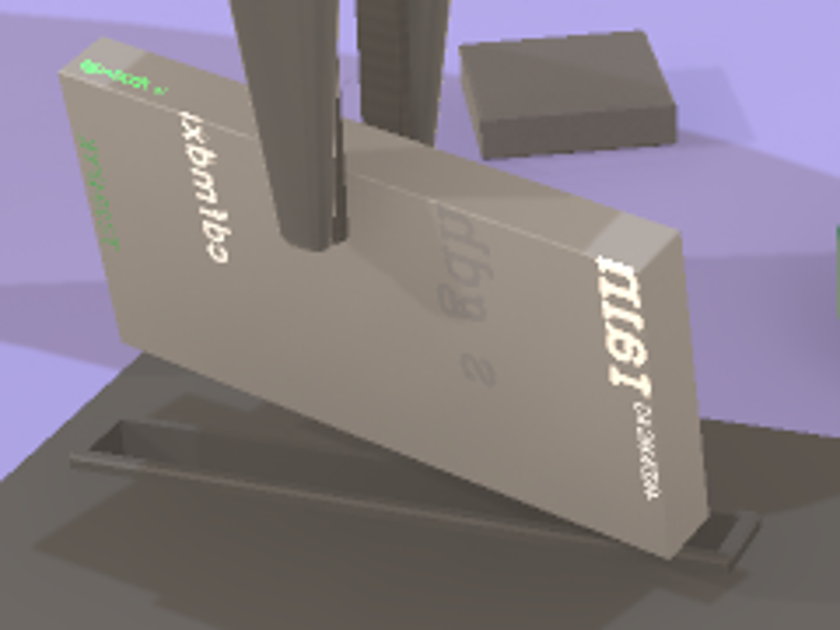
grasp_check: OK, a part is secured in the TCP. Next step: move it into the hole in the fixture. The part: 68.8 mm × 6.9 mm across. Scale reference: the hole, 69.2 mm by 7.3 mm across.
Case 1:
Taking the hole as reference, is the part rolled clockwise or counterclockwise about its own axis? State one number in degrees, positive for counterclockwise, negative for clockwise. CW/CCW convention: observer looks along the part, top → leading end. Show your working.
Across its leading end, its midline runs from (142,325) to (689,539)
Matched to the hole, that would run from (99,373) to (726,483)
So it's rolled about 14° clockwise
Answer: -14

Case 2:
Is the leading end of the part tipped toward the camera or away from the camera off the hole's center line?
Away
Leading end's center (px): (401,426)
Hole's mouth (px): (405,482)
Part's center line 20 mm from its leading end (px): (375,273)
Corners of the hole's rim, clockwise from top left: (87,450), (120,419), (741,516), (717,551)
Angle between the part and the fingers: 15°
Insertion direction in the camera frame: [0.05, 0.91, 0.42]
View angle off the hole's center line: 62°
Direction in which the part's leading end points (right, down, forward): [0.12, 0.77, 0.63]
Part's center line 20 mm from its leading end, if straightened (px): (391,245)
